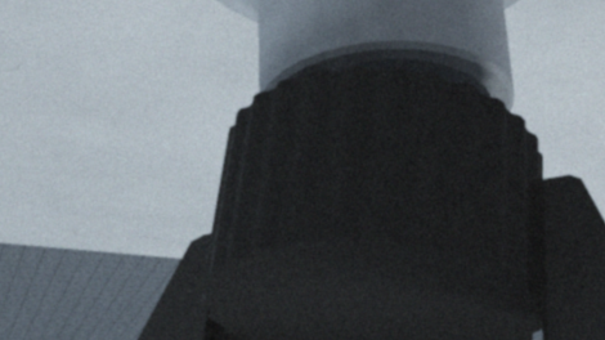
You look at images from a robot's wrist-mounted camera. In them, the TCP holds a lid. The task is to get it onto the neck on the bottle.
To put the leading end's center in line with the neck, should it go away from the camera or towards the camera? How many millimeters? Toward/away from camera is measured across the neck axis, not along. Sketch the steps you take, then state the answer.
Leading end at [386, 162], neck at [388, 113]
Gap along the axis ≈ 7.7 mm
Pushed straight on, it lands at [382, 107]
Its miss has a component of 6.4 px towards the camera
Scale that way ≈ 3.69 px/mm
Offset = 6.4 / 3.69 = 1.7 mm
=> 1.7 mm away
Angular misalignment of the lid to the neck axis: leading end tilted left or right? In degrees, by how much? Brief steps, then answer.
Leading end at [386, 162]
20 mm back along its center line: [374, 310]
If it were straight, that would be at [396, 317]
The difference has a component of 20.8 px left
At about 8.65 px/mm, that's 20.8 / 8.65 = 2.4 mm
Its rear end leans asin(2.4 / 20) = 7° that way, so its leading end points right
=> 7 degrees right
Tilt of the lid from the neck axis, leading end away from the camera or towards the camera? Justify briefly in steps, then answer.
If it were straight, the lid would be seen about 65° from end-on
It's seen about 58° from end-on
Its rear end leans 65 - 58 = 7° towards the camera, so its leading end points away from the camera
=> Away
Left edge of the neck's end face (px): [266, 120]
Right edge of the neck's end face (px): [509, 106]
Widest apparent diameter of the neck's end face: 245 px
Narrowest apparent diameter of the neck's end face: 115 px
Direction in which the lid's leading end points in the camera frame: [0.03, -0.88, 0.47]
